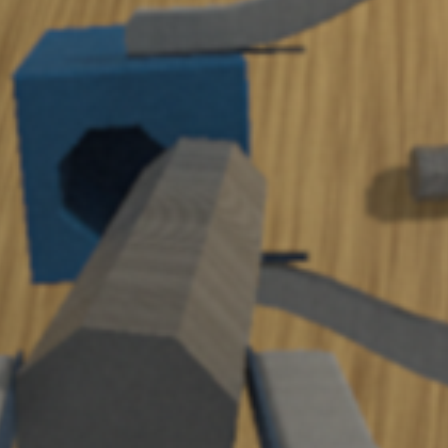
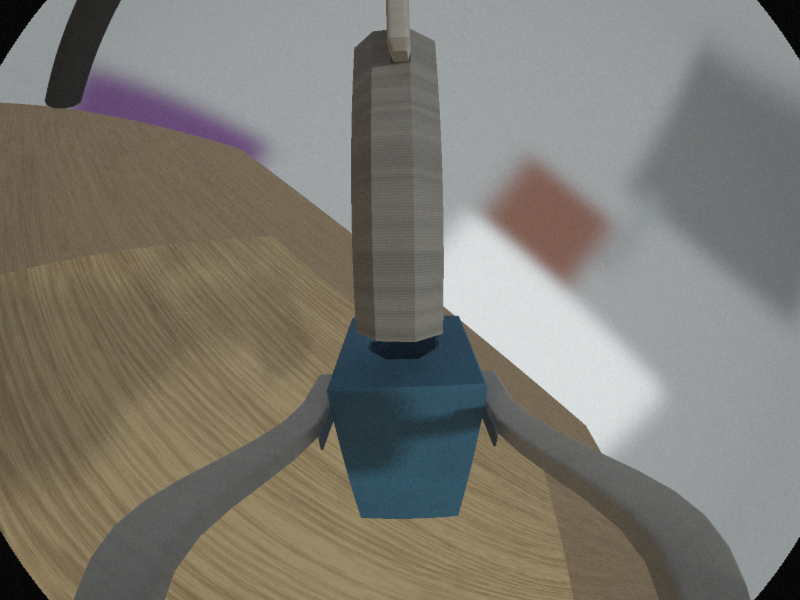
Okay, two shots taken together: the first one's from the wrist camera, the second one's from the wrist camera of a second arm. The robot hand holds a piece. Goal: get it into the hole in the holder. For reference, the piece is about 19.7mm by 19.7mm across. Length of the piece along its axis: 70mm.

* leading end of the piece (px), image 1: (204, 200)
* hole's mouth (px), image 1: (117, 185)
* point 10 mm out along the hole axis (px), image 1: (117, 202)
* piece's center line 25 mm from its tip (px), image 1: (185, 254)
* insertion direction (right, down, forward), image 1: [0.03, -0.18, 0.98]
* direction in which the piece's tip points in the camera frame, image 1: [0.20, -0.18, 0.96]
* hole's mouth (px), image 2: (402, 339)
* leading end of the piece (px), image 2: (400, 327)
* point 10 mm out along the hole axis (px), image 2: (401, 308)
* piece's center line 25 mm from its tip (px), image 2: (398, 219)
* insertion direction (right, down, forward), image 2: [0.03, 0.93, 0.37]
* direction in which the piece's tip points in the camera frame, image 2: [0.02, 0.98, 0.20]
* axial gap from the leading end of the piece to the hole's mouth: 11 mm
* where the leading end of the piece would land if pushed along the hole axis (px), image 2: (401, 366)
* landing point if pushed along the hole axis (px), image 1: (199, 180)

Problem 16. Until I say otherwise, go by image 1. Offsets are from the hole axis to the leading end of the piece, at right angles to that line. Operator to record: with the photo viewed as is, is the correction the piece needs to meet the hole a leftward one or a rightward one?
Leftward

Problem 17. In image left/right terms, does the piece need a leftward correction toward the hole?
Yes

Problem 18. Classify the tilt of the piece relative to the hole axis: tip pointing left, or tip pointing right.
right

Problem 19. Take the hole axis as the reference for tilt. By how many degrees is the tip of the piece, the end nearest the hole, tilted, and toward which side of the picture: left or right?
10° to the right
